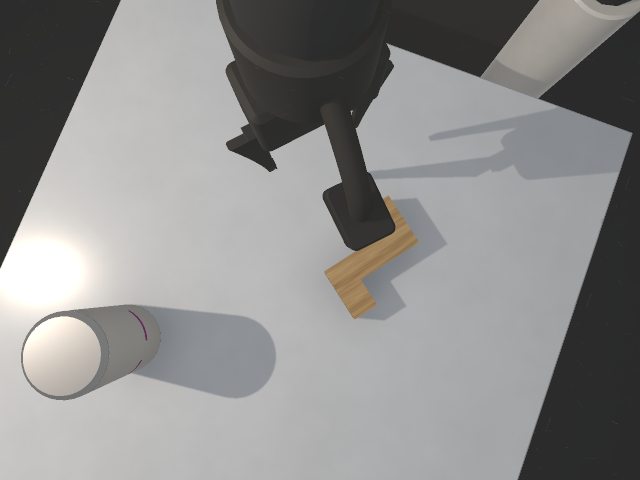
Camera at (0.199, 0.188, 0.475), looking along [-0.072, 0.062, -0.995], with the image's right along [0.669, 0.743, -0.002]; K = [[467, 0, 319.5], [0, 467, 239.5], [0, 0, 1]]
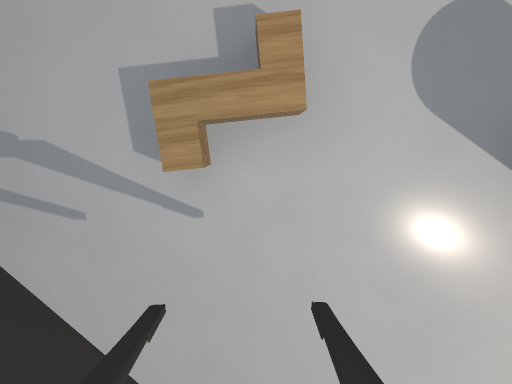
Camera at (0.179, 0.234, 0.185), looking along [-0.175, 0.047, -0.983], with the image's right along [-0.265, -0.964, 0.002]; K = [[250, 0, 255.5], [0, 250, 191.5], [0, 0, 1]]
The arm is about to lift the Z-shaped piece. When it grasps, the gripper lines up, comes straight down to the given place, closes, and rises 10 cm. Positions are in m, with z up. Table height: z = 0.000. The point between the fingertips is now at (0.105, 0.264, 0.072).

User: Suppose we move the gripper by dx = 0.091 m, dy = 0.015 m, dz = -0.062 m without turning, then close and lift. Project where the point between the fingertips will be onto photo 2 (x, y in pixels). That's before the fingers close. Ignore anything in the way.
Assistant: (186, 138)

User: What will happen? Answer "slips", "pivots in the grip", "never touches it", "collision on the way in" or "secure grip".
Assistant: secure grip

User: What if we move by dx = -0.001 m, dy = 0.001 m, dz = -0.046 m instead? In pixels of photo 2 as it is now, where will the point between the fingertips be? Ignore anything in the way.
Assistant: (241, 265)

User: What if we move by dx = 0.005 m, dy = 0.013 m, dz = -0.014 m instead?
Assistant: (214, 289)

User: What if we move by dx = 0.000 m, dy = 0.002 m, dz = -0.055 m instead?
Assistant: (241, 258)

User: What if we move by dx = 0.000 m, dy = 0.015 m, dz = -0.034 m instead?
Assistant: (220, 278)

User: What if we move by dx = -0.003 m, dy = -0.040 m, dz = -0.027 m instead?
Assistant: (307, 266)
